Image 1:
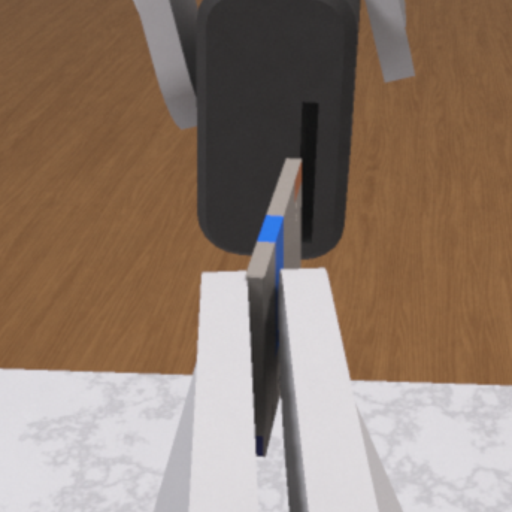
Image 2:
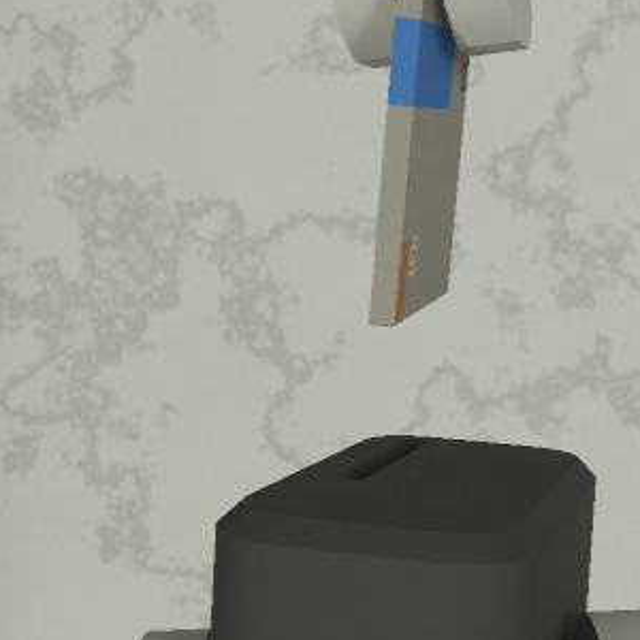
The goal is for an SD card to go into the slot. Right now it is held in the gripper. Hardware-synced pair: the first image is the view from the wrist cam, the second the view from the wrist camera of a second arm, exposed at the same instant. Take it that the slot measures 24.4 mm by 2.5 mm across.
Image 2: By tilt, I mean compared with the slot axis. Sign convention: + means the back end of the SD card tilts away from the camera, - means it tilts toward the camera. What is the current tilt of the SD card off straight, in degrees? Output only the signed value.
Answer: -5
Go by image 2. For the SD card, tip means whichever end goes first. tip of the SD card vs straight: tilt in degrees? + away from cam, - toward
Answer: +5°
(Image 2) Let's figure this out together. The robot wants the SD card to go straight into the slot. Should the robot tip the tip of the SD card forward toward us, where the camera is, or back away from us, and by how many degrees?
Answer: Forward toward us, 5 degrees.
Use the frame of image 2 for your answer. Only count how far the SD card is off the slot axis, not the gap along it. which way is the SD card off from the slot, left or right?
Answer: right
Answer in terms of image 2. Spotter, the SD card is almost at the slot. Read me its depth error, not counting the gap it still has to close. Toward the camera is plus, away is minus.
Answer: -3 mm
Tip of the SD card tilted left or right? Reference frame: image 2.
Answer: Left
